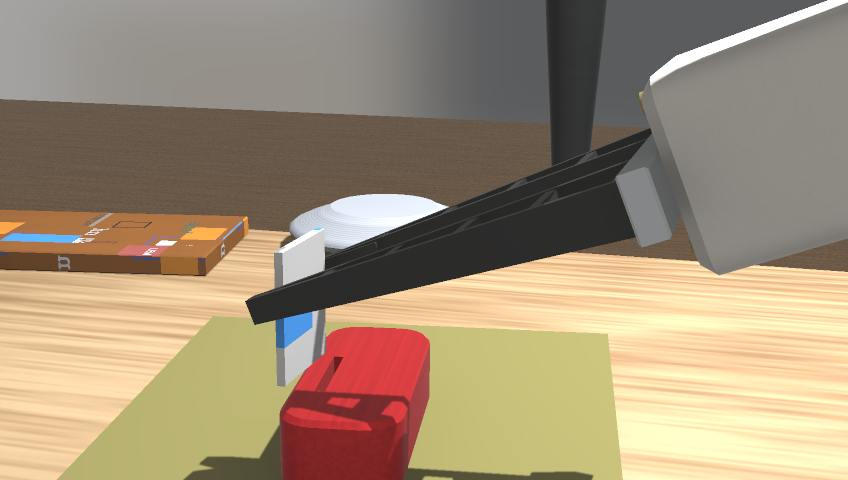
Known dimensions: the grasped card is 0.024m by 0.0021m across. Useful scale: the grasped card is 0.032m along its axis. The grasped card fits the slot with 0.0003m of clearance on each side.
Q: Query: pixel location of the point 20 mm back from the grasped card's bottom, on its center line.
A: (301, 288)
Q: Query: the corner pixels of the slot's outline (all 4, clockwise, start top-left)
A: (334, 356), (343, 356), (325, 391), (314, 390)
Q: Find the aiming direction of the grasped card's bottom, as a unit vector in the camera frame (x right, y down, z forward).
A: [-0.01, 0.97, 0.24]
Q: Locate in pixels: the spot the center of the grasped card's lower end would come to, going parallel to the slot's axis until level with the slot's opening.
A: (303, 408)
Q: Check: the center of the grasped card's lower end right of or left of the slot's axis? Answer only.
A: Left
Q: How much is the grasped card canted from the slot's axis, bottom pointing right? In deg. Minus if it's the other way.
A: 0
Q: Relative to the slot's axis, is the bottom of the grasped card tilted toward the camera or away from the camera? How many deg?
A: 0 degrees
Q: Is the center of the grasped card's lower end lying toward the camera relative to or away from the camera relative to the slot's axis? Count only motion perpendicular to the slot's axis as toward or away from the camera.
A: Toward
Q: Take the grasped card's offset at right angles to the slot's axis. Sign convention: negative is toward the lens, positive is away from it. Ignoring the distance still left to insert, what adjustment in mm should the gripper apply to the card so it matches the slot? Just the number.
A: 23.0
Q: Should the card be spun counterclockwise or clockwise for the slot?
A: Counterclockwise
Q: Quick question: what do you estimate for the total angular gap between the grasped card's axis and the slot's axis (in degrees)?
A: 0
